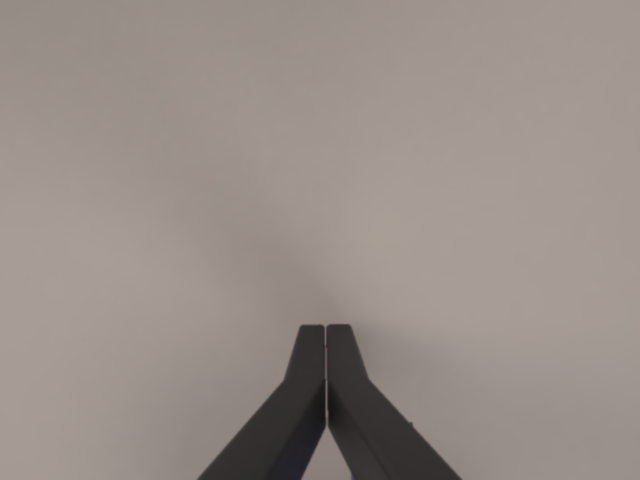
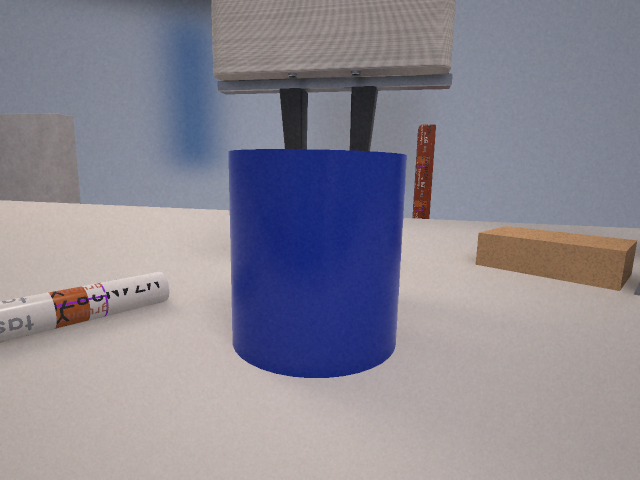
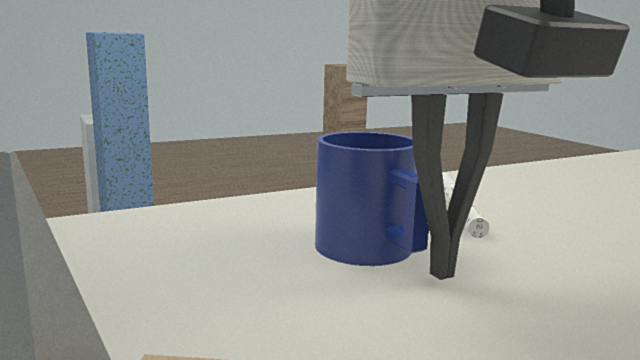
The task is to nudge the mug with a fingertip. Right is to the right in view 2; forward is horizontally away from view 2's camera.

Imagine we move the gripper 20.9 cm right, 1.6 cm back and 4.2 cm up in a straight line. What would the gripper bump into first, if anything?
The steel pyramid
